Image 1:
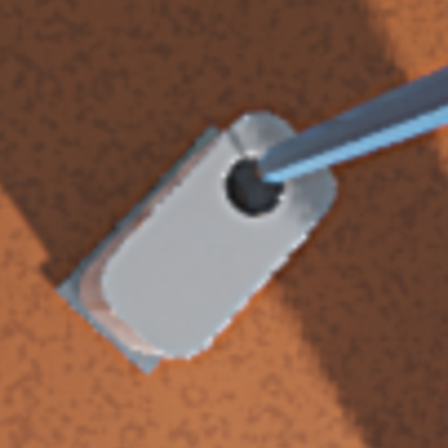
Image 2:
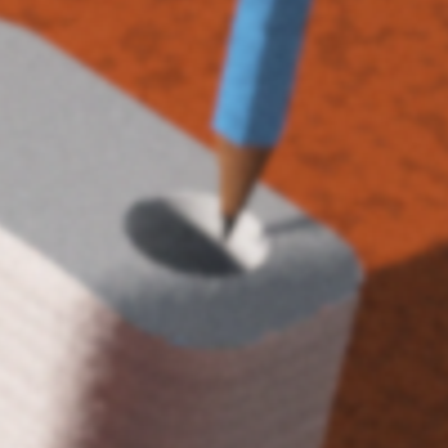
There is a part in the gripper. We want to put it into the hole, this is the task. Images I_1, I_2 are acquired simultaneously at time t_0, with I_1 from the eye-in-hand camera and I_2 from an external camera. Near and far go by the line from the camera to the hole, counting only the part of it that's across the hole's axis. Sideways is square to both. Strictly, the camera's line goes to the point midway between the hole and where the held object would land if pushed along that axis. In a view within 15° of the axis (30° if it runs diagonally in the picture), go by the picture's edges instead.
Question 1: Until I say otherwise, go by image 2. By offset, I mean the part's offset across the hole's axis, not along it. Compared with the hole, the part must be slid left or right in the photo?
Left

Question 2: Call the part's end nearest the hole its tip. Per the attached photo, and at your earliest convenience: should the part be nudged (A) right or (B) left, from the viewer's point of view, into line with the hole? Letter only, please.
B
